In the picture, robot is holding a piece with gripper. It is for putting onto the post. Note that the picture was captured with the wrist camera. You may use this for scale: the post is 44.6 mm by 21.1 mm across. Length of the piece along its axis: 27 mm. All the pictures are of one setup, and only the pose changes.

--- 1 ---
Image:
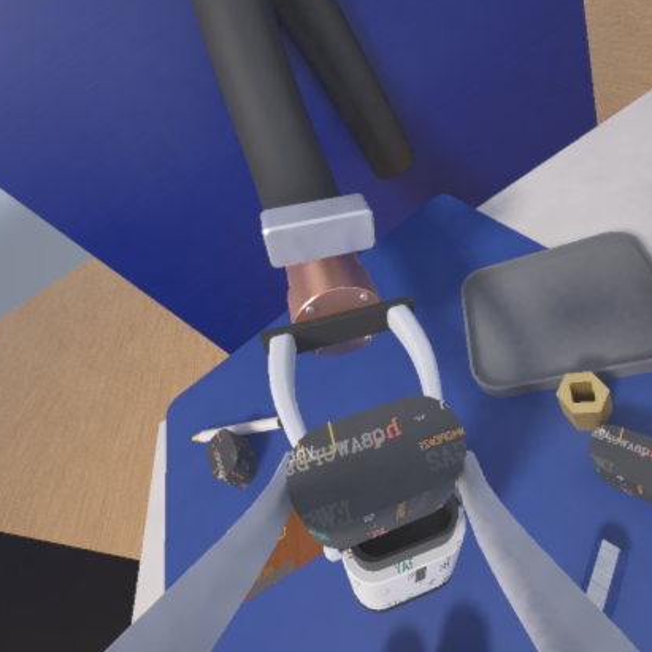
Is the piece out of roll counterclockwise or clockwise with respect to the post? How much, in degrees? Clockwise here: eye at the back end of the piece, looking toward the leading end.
counterclockwise, 1 degree

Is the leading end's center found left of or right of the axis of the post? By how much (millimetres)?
left, 7.5 mm

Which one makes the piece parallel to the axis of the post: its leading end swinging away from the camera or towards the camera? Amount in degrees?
towards, 5 degrees

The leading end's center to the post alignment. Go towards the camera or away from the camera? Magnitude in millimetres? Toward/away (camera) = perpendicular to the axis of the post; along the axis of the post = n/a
away, 2.4 mm

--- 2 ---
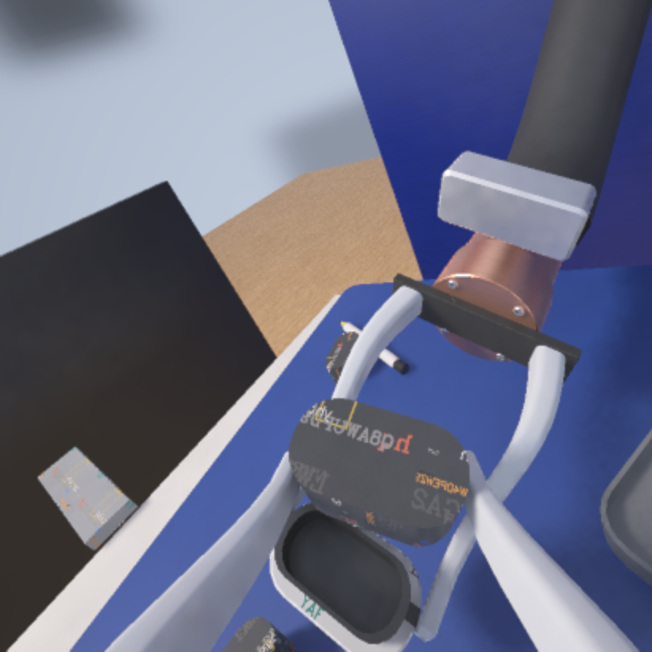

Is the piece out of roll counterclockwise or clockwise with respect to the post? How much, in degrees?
counterclockwise, 13 degrees

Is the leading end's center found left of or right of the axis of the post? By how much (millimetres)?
right, 11.7 mm

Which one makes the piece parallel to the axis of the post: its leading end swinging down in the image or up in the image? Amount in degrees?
down, 1 degree

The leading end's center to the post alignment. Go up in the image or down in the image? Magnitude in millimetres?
down, 19.7 mm

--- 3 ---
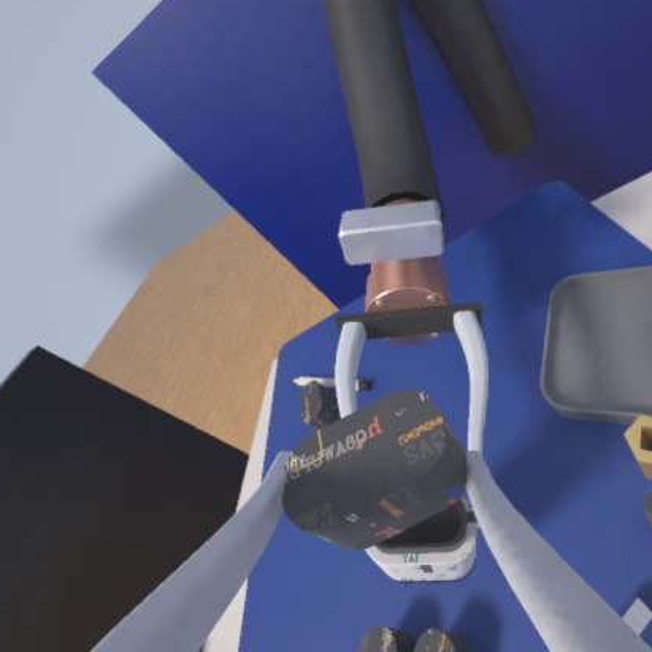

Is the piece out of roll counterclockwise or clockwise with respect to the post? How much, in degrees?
counterclockwise, 18 degrees

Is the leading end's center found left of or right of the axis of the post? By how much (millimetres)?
left, 0.4 mm

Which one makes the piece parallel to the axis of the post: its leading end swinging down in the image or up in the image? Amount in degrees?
up, 1 degree

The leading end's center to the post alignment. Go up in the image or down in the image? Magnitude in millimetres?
up, 3.9 mm

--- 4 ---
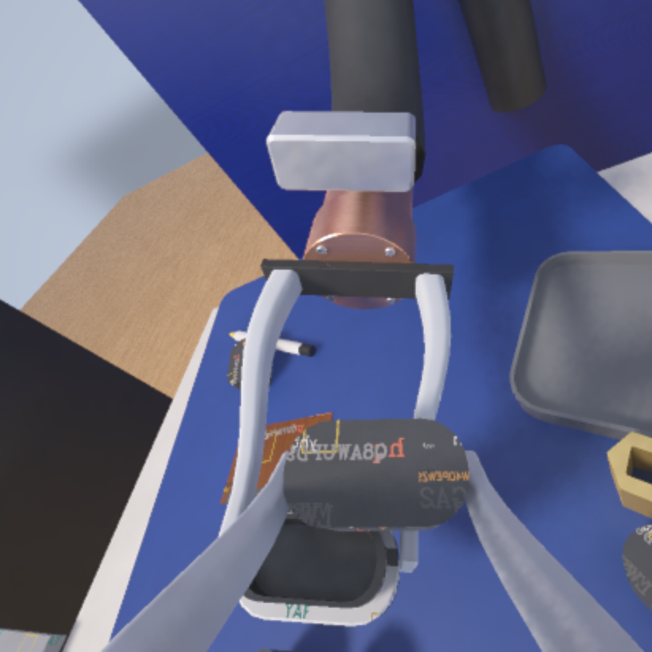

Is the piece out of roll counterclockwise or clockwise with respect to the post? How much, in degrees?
counterclockwise, 3 degrees

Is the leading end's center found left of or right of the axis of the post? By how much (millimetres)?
right, 20.9 mm

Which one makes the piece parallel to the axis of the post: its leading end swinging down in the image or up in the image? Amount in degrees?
down, 5 degrees

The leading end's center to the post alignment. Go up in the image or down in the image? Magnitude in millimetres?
down, 19.2 mm

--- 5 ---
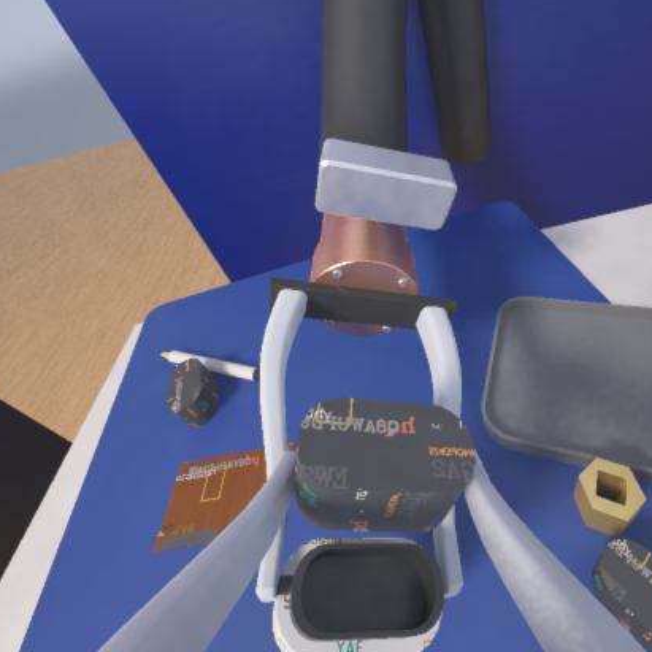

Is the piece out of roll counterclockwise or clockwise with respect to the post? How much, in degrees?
clockwise, 2 degrees

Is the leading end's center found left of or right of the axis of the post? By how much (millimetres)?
left, 1.3 mm

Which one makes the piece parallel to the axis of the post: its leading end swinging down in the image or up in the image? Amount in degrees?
up, 7 degrees

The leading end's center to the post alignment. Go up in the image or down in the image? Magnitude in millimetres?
down, 24.0 mm
